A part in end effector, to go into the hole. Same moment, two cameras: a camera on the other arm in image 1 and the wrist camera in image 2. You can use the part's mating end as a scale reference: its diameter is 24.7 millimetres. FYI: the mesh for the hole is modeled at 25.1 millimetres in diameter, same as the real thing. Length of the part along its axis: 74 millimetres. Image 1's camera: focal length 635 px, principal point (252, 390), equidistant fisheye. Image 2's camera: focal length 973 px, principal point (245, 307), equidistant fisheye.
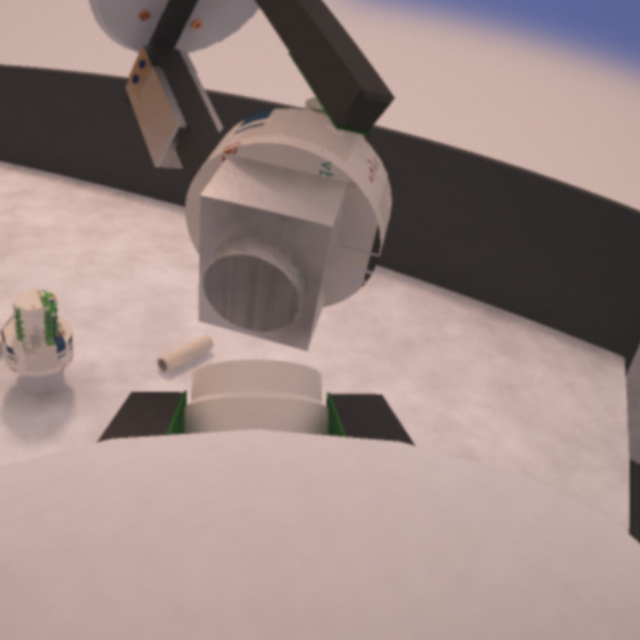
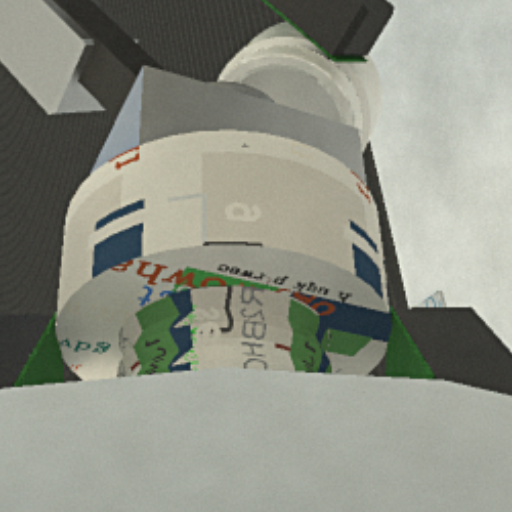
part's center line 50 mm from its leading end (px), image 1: (301, 187)
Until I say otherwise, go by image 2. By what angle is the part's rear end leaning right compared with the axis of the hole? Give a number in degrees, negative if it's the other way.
15
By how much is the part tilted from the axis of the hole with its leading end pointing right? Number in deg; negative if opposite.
-15
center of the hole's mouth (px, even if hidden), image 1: (256, 375)
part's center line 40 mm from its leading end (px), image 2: (223, 307)
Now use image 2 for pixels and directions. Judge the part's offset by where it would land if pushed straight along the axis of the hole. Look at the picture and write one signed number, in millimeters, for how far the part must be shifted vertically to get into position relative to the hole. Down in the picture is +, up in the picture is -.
+6 mm
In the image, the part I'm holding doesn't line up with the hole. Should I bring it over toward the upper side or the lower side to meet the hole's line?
lower
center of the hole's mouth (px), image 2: (280, 128)
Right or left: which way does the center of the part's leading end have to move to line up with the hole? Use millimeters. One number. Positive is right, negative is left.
7
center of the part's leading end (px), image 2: (220, 126)
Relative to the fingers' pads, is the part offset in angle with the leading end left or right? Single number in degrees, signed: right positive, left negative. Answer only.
0
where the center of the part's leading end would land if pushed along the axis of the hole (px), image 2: (245, 98)
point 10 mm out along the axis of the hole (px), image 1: (257, 335)
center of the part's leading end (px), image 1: (250, 294)
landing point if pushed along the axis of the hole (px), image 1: (249, 366)
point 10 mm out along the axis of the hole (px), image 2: (267, 145)
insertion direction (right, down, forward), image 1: [-0.01, 0.98, -0.20]
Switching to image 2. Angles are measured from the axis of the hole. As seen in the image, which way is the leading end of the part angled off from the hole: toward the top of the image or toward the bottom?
top
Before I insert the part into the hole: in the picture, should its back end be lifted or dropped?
Lifted
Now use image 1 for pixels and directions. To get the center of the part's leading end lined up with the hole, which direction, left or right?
right
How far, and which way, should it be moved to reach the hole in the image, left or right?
2 mm right
